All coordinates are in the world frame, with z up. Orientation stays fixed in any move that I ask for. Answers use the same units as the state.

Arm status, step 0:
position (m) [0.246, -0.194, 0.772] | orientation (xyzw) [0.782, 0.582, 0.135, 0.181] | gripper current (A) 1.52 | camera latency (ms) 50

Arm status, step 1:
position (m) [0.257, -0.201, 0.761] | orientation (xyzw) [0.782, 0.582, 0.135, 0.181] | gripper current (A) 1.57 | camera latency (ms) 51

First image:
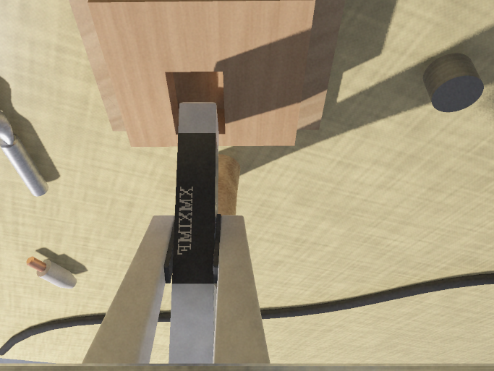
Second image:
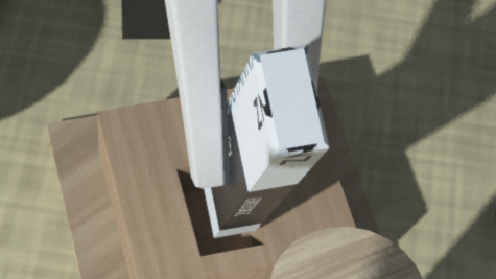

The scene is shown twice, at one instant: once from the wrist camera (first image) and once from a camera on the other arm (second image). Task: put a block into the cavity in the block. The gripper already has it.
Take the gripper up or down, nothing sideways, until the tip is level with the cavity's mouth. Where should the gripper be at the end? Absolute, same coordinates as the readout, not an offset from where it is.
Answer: [0.257, -0.201, 0.757]

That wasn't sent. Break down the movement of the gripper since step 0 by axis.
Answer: [0.011, -0.007, -0.011]

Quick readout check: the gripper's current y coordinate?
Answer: -0.201

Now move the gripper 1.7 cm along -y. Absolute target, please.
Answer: [0.257, -0.218, 0.761]
